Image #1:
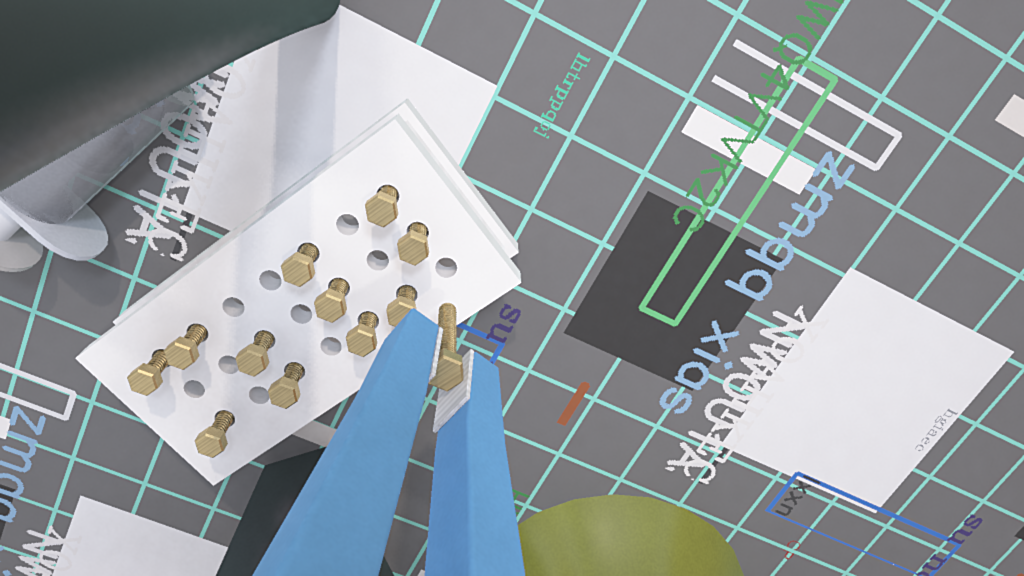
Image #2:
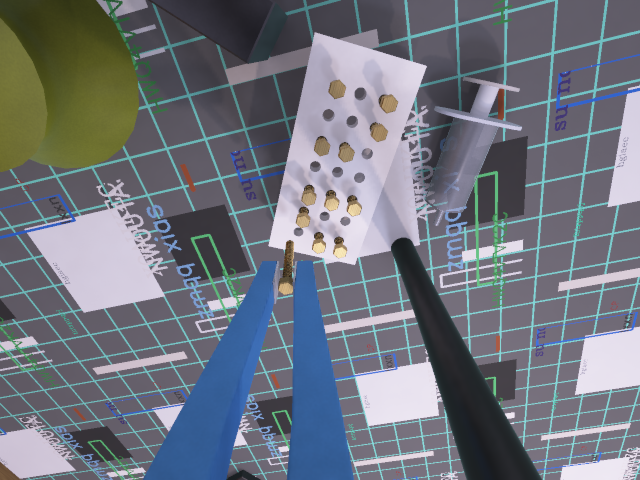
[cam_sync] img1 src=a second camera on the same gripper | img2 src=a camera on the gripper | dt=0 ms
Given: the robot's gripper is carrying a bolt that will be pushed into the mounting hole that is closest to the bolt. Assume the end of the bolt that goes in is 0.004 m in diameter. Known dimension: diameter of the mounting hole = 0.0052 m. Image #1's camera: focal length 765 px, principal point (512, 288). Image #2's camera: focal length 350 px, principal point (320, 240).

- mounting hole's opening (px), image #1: (446, 267)
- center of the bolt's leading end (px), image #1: (447, 310)
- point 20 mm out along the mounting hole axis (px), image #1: (440, 303)
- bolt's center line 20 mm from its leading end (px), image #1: (446, 347)
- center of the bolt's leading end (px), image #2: (290, 243)
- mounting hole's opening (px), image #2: (298, 231)
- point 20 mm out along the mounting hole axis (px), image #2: (296, 251)
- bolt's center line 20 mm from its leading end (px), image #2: (287, 270)
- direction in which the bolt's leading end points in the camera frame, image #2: [-0.02, -0.55, 0.83]
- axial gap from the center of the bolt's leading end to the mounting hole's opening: 15.7 mm
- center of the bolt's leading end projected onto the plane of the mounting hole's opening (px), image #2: (292, 228)
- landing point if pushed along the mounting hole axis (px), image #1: (451, 281)
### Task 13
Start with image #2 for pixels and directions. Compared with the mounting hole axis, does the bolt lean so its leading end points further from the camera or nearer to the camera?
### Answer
nearer
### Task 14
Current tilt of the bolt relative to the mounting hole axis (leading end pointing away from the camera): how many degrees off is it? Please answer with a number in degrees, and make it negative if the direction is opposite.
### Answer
-5
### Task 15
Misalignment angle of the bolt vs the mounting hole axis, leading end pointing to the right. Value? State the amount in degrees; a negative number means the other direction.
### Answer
-2
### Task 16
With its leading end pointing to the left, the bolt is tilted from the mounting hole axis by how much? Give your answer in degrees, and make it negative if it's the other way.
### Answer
+2
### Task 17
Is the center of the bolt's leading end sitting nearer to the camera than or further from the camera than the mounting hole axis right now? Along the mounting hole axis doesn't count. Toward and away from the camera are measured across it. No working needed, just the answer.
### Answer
nearer
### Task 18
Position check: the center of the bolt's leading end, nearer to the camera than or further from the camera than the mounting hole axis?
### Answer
nearer
